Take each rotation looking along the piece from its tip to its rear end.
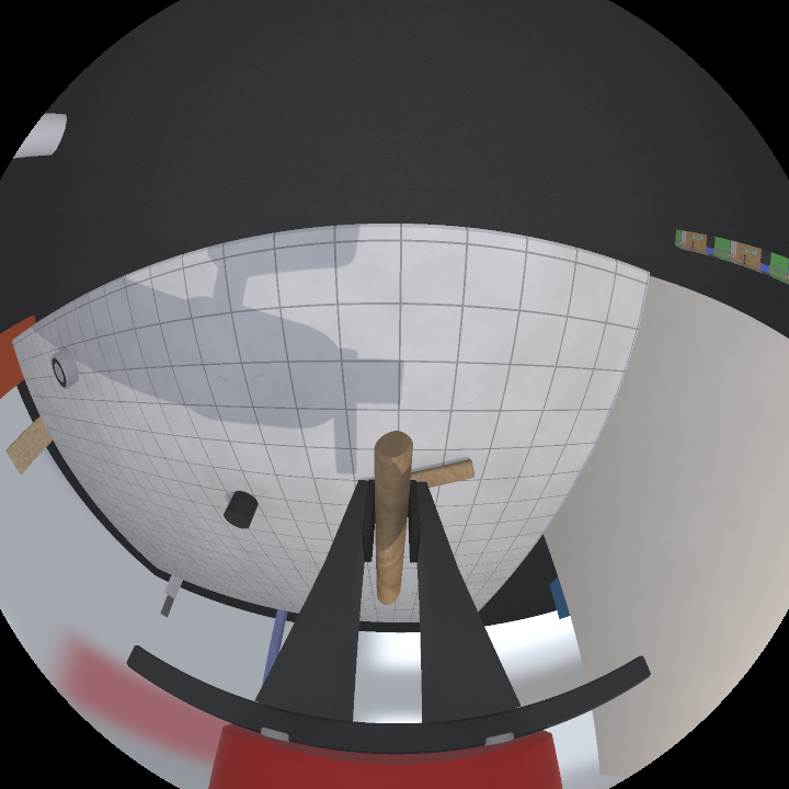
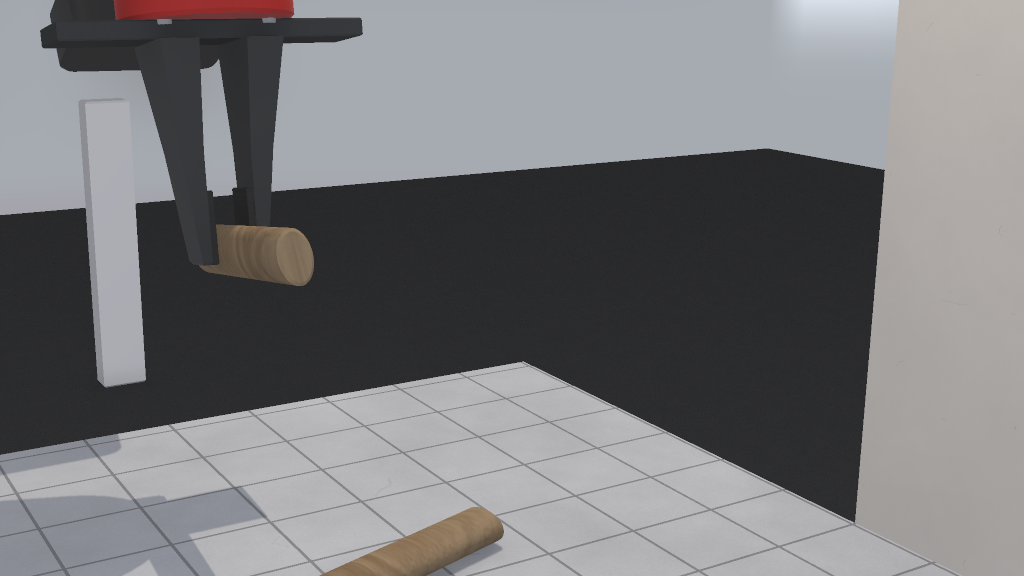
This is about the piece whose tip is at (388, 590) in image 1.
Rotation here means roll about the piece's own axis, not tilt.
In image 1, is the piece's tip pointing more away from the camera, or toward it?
Away
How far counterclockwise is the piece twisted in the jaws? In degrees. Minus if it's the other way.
10.0
